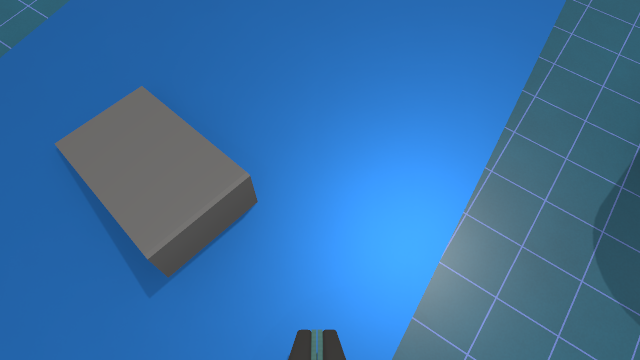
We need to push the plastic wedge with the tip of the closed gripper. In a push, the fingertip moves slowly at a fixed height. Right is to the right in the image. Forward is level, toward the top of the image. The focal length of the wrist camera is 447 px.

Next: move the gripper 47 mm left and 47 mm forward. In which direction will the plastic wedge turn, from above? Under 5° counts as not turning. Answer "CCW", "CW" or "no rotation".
no rotation

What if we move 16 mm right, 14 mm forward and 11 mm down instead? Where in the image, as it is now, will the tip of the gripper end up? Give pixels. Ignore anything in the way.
(360, 298)
